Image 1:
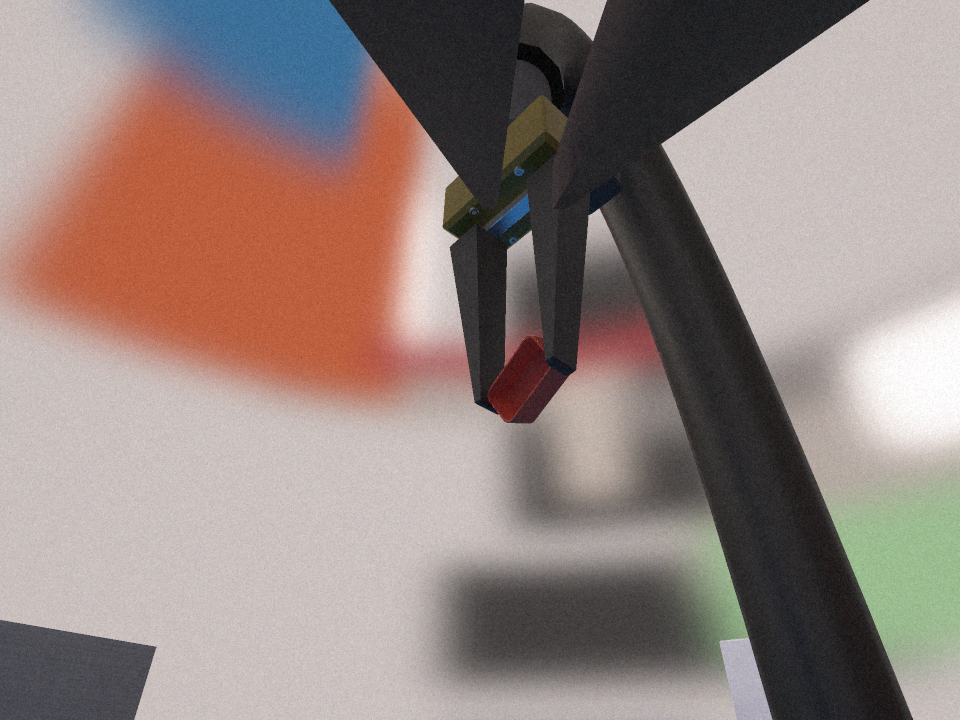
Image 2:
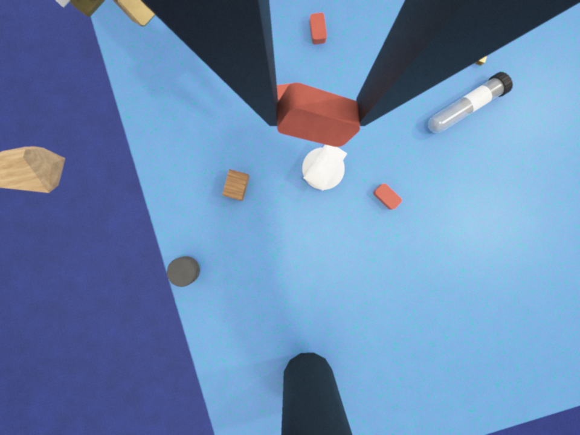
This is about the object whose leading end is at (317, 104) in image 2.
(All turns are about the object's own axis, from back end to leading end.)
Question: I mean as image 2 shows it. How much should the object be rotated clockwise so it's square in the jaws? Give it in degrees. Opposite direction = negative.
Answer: -24

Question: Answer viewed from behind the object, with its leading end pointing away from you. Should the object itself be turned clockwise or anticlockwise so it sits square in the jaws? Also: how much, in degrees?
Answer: Anticlockwise, 24°
